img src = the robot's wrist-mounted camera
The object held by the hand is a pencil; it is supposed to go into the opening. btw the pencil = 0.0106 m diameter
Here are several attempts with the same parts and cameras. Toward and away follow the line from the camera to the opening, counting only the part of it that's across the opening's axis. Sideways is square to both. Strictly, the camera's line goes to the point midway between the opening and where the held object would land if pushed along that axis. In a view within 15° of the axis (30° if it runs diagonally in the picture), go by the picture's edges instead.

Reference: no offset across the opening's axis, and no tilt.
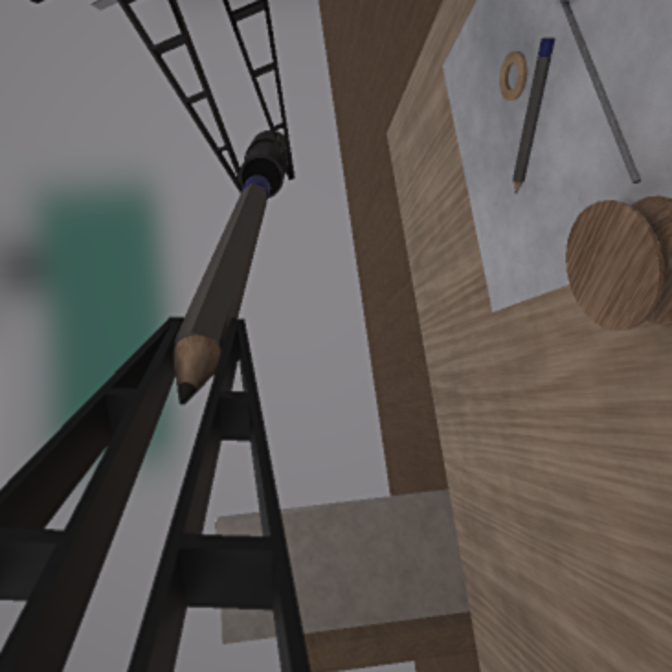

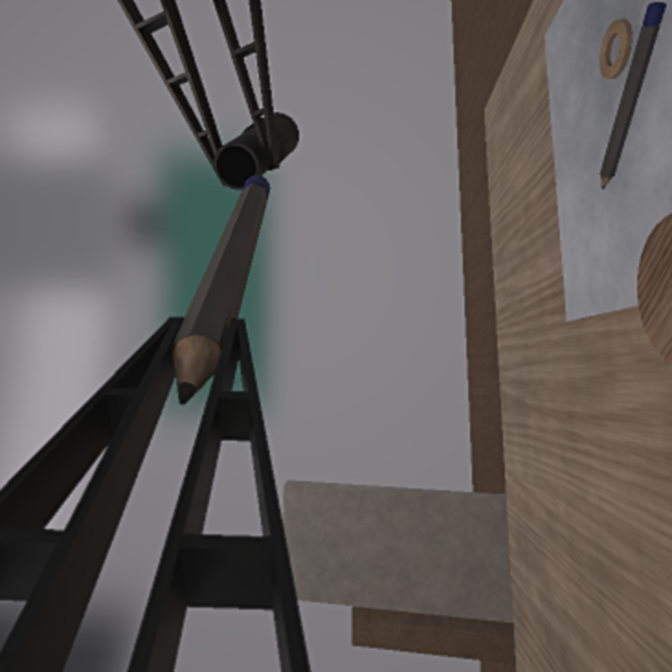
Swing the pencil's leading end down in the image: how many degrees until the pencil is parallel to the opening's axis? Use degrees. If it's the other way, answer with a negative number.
-3
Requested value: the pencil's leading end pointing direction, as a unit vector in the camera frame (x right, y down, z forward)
[0.03, -0.40, 0.92]

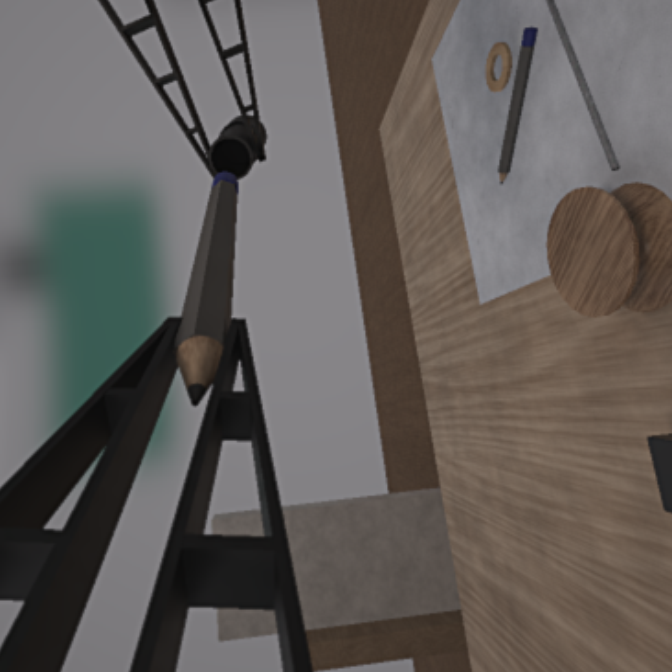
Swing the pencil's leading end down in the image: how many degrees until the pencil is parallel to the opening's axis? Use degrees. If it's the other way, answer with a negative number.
+1
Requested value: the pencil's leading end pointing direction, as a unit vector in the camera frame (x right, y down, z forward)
[-0.08, -0.41, 0.91]

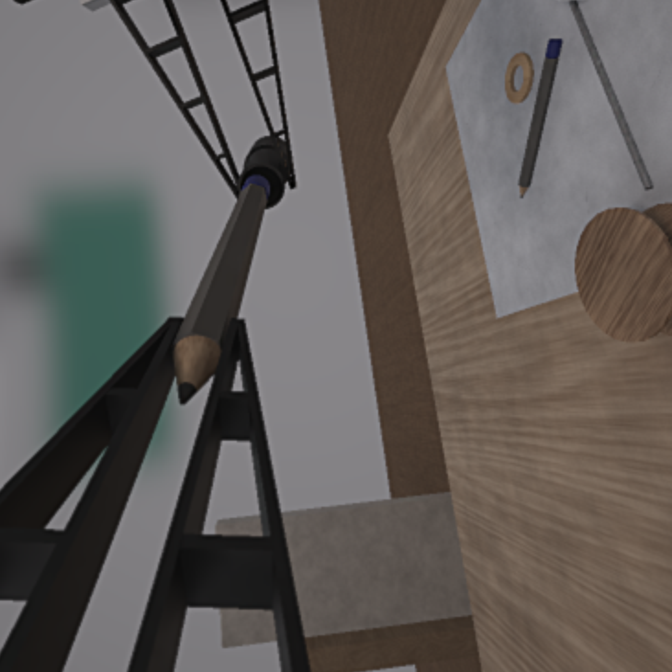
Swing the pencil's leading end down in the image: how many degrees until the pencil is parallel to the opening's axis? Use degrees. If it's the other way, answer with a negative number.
0
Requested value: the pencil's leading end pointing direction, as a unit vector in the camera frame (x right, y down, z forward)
[0.03, -0.40, 0.92]

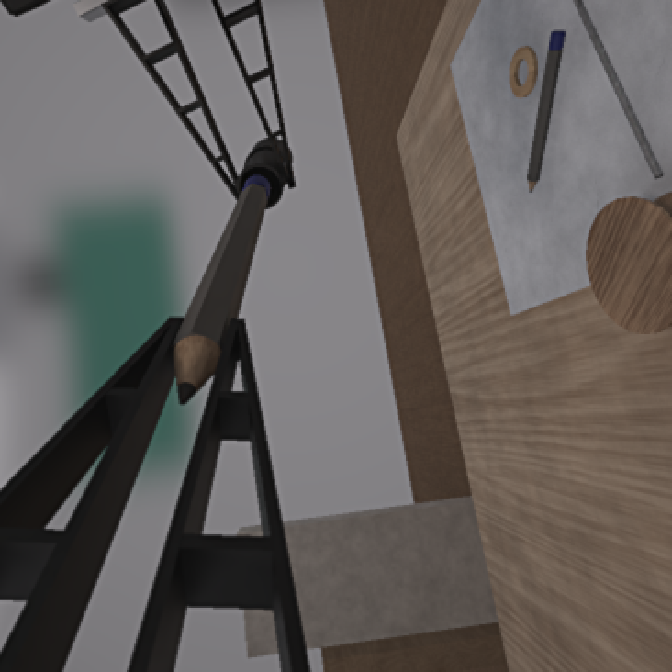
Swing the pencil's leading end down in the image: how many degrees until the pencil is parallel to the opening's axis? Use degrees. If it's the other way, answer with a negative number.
+1
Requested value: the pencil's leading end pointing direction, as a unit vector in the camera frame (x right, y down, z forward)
[0.03, -0.40, 0.92]

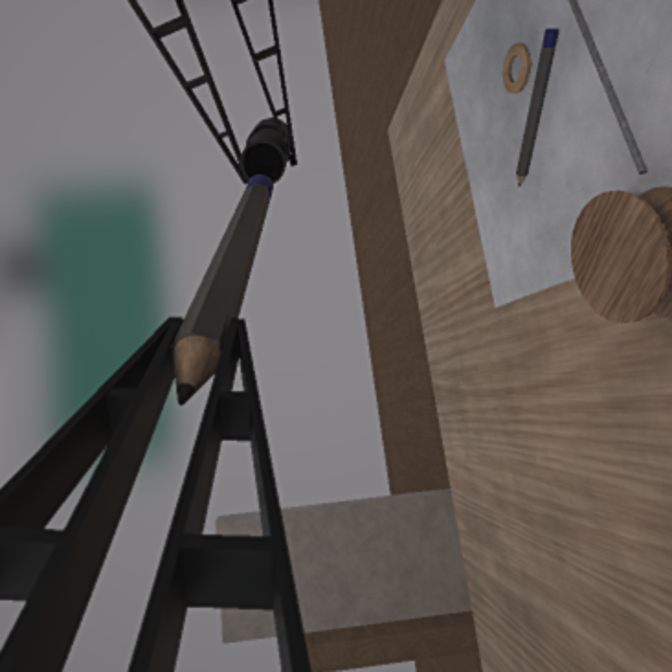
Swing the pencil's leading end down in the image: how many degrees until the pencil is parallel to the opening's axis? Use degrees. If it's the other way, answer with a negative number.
0
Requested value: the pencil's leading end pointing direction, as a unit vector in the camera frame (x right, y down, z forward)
[0.04, -0.40, 0.91]

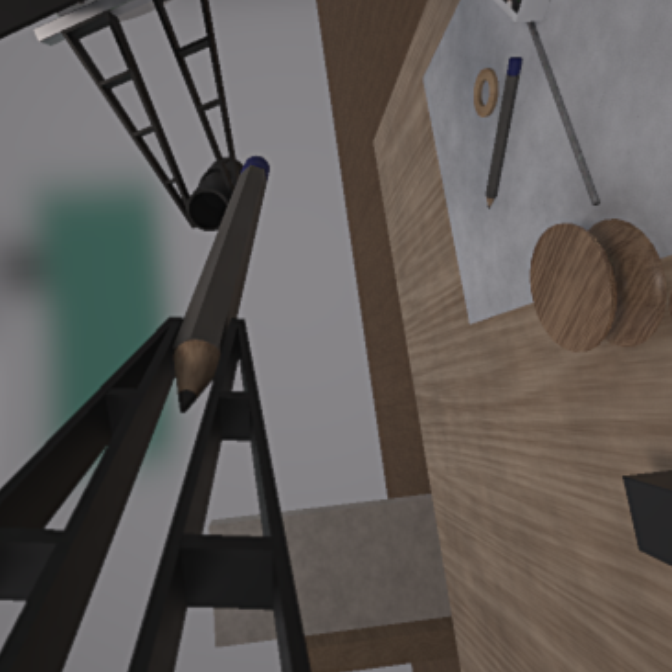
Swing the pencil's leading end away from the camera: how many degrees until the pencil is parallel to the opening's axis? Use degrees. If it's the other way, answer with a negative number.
+4
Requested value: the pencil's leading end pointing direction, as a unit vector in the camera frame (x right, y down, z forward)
[0.03, -0.47, 0.88]

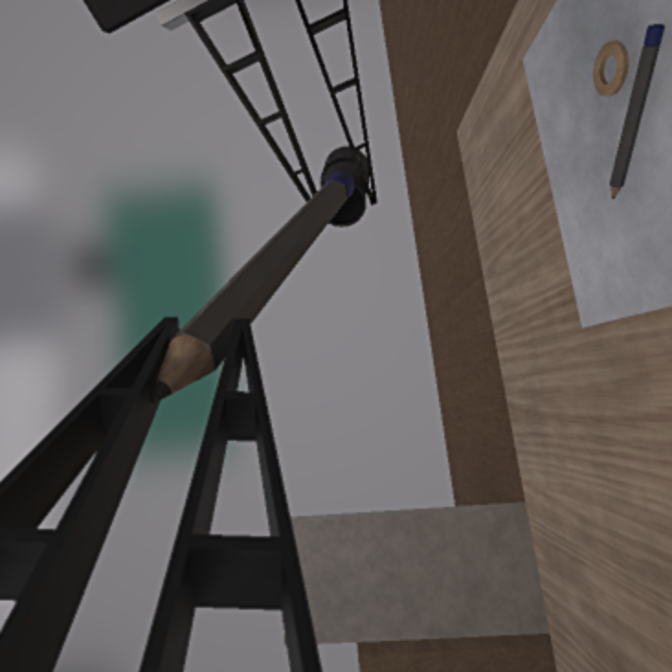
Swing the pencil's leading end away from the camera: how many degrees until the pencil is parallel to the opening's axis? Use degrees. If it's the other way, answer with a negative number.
+2
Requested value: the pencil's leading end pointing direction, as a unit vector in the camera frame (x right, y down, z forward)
[0.32, -0.40, 0.86]
